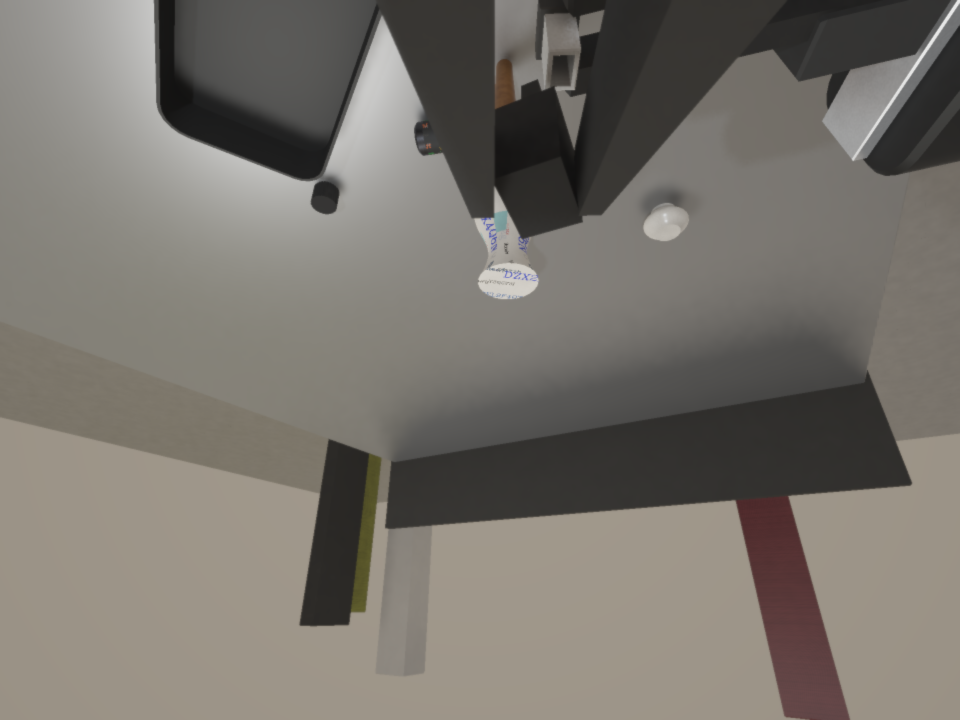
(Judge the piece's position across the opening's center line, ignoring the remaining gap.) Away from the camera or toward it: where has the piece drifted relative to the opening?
Away from it
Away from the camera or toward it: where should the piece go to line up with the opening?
Toward it
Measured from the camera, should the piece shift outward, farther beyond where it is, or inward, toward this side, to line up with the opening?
Inward
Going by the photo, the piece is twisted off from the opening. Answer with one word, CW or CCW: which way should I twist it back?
CW
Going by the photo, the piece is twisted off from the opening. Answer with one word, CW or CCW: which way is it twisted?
CCW
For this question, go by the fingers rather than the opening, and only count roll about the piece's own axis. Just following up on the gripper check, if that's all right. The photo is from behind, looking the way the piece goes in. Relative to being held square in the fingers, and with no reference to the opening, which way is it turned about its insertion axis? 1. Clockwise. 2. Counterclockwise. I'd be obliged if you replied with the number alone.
2
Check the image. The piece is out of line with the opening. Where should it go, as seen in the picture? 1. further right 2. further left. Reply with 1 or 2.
1
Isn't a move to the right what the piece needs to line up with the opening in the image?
Yes
